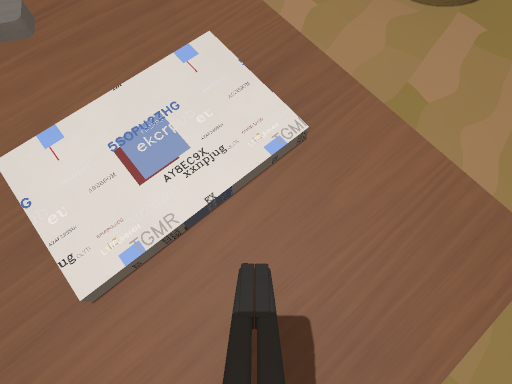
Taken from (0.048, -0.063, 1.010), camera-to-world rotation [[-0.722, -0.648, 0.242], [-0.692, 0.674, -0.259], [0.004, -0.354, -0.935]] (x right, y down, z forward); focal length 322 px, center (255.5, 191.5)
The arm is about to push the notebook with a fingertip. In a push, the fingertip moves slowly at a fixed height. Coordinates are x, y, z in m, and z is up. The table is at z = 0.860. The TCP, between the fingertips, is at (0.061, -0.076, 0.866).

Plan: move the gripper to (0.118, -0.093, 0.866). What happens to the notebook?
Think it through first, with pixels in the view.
The push goes from (254, 269) to (194, 162).
In the view, it goes mostly up.
The center of mass is at (158, 149).
The push's line passes right of the center of mass.
Pushing up, right of the center of mass, turns it counterclockwise.
Answer: It slides, and turns counterclockwise by about 10° (seen from above).
